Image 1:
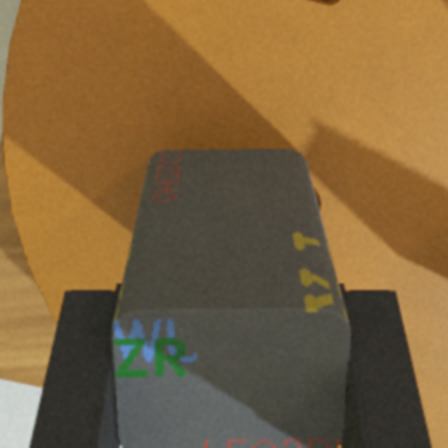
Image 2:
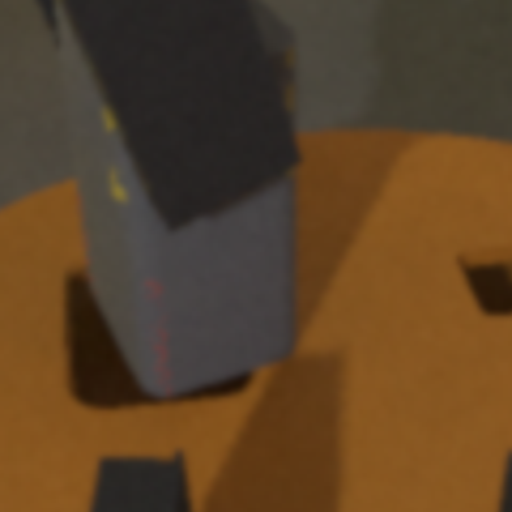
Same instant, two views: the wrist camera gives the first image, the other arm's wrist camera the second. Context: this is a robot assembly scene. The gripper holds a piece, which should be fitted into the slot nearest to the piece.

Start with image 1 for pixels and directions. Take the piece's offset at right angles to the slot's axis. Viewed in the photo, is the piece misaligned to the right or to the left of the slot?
Right
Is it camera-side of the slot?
Yes.
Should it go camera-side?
No.
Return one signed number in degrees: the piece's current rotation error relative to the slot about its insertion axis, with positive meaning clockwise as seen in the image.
-15
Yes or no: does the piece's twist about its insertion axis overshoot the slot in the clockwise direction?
No
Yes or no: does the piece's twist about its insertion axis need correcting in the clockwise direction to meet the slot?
Yes
